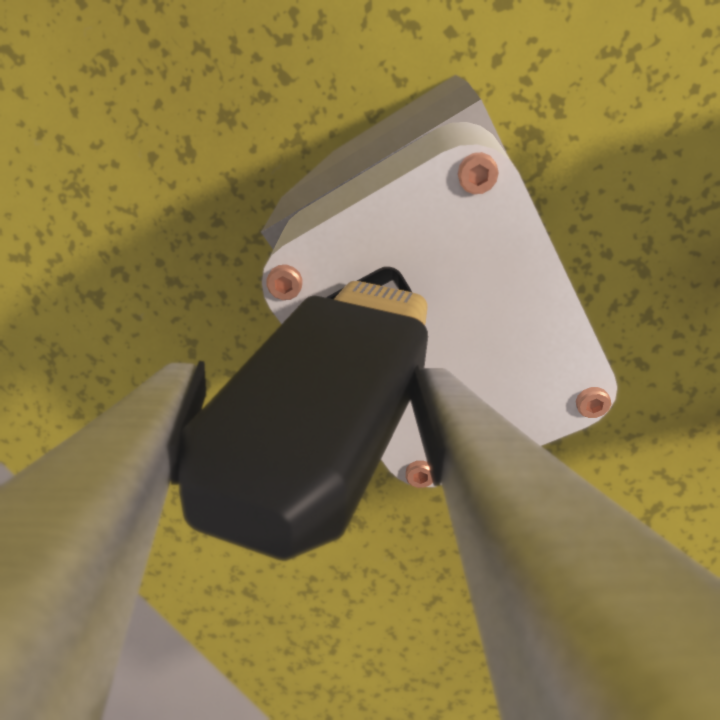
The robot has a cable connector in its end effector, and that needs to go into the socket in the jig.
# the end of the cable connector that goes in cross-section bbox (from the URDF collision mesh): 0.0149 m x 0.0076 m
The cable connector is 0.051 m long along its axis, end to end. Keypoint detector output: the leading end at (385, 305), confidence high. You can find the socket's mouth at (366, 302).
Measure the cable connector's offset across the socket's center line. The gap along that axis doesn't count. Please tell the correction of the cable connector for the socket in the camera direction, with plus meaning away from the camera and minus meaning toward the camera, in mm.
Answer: +1 mm
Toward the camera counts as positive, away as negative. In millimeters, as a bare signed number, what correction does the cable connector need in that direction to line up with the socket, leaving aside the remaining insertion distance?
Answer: -1
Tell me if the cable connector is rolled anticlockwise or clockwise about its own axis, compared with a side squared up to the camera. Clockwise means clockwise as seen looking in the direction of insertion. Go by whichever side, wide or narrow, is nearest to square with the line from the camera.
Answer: anticlockwise
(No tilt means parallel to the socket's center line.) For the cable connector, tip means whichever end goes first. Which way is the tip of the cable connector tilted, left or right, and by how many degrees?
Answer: Right, 16.9 degrees
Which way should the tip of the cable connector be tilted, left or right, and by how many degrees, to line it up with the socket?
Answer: Left, 16.9 degrees
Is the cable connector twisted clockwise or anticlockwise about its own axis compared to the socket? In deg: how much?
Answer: clockwise, 34.5 degrees
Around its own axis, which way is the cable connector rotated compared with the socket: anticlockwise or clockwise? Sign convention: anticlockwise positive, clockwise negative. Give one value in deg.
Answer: -34.5
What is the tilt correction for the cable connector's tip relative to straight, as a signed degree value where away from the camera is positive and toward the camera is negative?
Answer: +4.3°
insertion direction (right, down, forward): [0.06, -0.51, 0.86]
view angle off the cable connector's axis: 33.5 degrees
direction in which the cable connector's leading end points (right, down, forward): [0.35, -0.52, 0.78]
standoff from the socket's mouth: 3 mm
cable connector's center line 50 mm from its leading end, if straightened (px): (374, 516)
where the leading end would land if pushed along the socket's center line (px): (385, 297)
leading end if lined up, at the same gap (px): (365, 311)
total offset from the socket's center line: 4 mm
